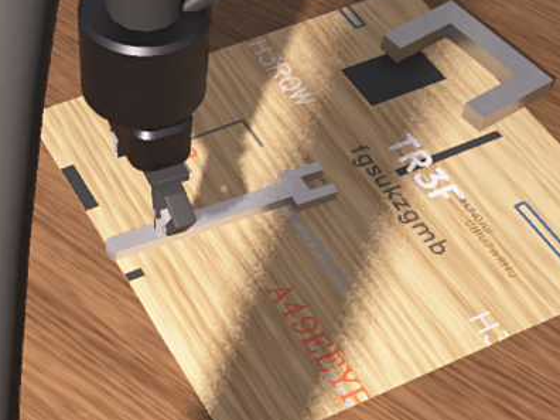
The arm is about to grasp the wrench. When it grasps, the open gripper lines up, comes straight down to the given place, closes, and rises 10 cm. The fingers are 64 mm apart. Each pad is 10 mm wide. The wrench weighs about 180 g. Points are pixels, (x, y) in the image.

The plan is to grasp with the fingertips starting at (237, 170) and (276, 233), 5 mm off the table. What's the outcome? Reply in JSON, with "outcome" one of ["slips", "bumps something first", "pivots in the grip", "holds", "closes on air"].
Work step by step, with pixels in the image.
Way in: clear.
The fingers overlap it by 3 mm from their tips.
Width at the pads: 13 mm
Once gripped, the pads press on it head-on.
Weight: about 180 g
Center of mass: (230, 211), 21 mm horizontally from the middle of where it's gripped
The pads can hold that.
Answer: {"outcome": "holds"}
